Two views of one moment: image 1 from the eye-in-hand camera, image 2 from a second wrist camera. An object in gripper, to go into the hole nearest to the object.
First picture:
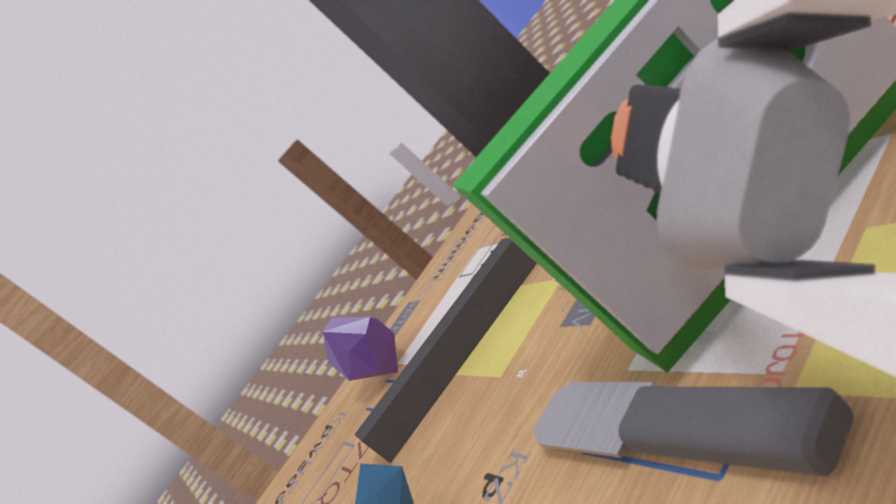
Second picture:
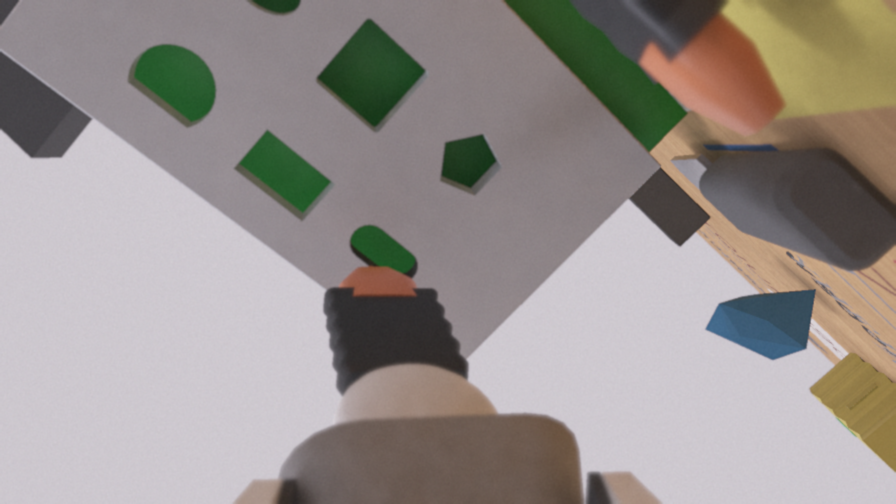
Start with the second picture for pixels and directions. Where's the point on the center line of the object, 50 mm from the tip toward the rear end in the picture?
[417, 421]
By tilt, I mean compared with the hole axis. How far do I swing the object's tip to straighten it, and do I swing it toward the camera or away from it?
6°, away from the camera
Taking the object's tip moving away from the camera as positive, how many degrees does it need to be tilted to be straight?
6°
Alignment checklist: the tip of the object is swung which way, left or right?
left
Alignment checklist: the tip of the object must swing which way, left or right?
right
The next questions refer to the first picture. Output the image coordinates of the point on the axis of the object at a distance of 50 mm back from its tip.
[697, 148]
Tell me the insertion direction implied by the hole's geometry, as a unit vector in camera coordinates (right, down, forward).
[-0.20, -0.16, 0.97]
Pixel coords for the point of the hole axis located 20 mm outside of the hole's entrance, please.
[634, 140]
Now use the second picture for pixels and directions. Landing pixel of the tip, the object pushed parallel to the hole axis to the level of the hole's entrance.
[370, 255]
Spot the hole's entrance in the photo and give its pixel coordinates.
[384, 254]
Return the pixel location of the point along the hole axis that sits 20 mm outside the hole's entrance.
[390, 290]
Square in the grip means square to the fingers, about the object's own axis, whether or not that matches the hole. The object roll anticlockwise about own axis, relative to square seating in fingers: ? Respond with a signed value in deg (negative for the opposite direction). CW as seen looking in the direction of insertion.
-9
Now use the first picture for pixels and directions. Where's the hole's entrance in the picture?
[604, 139]
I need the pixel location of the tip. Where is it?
[620, 127]
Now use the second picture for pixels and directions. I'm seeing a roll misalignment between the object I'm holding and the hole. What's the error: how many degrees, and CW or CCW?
36° CCW
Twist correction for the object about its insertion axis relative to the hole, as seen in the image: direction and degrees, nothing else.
clockwise 36°
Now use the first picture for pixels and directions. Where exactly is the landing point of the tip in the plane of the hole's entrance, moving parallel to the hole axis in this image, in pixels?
[604, 128]
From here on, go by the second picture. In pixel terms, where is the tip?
[373, 275]
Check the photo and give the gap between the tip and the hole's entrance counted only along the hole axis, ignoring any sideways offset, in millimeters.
11 mm
